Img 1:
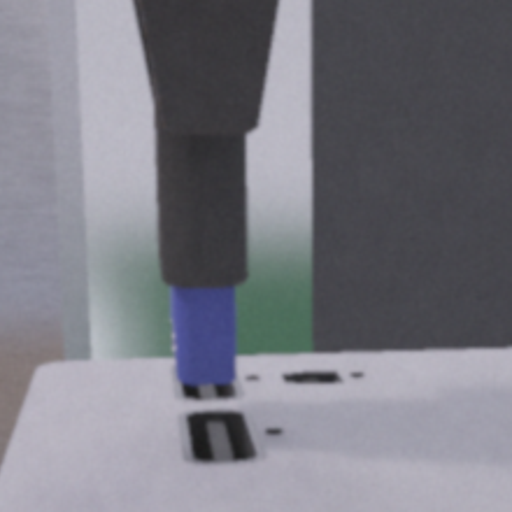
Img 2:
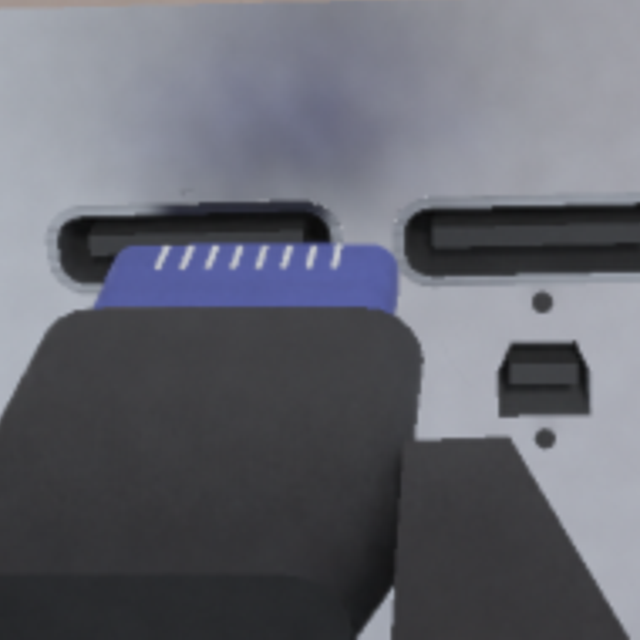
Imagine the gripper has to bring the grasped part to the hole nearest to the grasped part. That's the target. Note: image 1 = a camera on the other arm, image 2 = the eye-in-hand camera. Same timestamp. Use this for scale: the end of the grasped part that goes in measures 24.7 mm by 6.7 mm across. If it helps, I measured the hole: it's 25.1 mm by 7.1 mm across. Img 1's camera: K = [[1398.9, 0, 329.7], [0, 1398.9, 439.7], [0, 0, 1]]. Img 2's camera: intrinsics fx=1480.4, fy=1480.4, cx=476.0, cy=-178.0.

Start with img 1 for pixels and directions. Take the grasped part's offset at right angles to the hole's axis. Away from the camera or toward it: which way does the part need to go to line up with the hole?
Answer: toward
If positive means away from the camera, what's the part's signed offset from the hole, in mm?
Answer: +6.8 mm
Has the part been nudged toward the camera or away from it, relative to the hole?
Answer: Away from it
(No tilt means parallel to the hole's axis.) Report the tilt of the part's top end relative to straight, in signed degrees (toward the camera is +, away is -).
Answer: +2°
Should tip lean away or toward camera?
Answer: toward
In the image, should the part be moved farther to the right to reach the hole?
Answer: Yes
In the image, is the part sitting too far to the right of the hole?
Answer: No
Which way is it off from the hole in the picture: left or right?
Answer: Left
